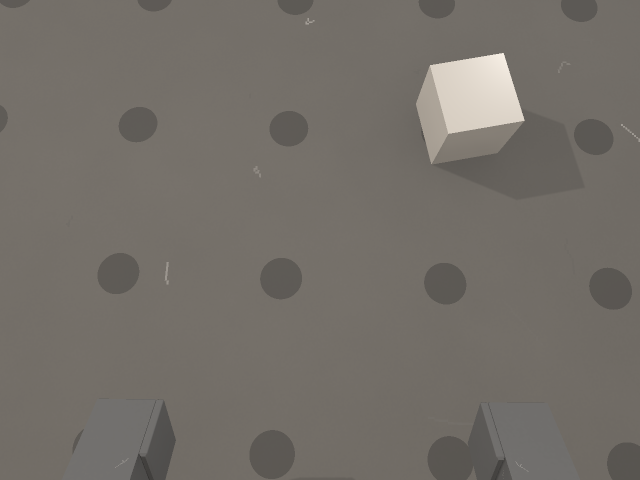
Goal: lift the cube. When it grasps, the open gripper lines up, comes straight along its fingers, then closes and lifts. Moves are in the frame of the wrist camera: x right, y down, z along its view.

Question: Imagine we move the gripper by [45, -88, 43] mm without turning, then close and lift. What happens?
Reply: It's held firmly, and lifts cleanly.

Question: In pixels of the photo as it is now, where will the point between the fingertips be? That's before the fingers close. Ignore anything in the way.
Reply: [455, 106]

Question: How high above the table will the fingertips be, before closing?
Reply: 14 mm

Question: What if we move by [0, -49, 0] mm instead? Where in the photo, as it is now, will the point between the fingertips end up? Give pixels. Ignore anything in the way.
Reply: [321, 218]
